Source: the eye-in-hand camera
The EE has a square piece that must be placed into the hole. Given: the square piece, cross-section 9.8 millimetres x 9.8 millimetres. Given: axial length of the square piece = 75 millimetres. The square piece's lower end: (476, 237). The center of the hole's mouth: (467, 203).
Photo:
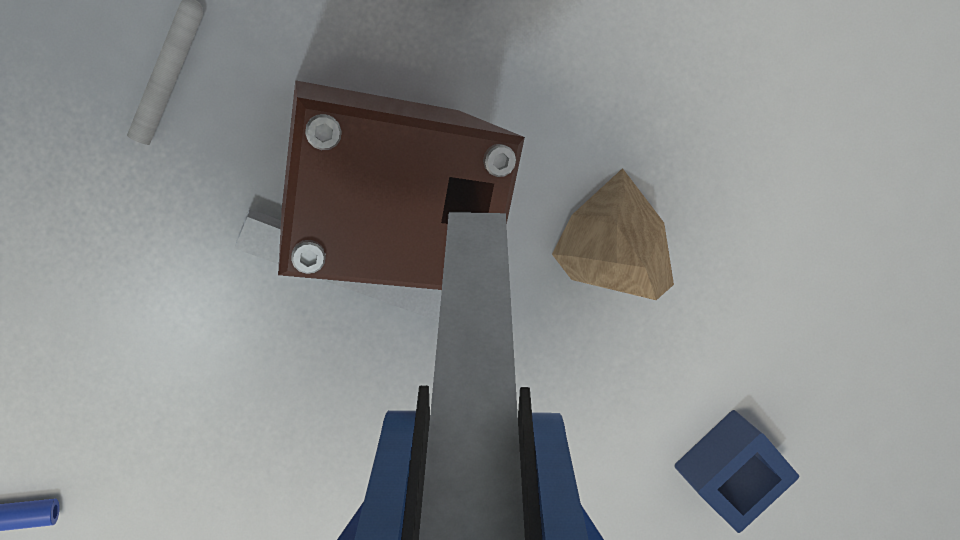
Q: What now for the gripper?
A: Swing the square piece's tail end 15° right and 15° up in the image, pivoting on its leading end. Turn it 12° clockwise, as seen from its tail end. Shift the square piece 4.9 mm right. Then slide it straight in.

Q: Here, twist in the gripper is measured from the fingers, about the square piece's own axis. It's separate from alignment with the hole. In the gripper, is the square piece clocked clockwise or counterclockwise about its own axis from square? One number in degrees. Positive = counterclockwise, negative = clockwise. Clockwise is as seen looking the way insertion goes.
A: 0
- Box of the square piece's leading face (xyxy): [448, 212, 505, 260]
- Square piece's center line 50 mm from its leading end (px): (473, 468)
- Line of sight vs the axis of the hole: 20°
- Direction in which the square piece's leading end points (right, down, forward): [0.00, -0.56, 0.83]
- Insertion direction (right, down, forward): [-0.27, -0.32, 0.91]
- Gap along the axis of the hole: 25.5 mm
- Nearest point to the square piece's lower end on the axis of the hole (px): (503, 235)
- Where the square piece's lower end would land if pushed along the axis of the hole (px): (445, 204)
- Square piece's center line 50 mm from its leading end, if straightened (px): (601, 367)
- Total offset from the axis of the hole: 4.9 mm
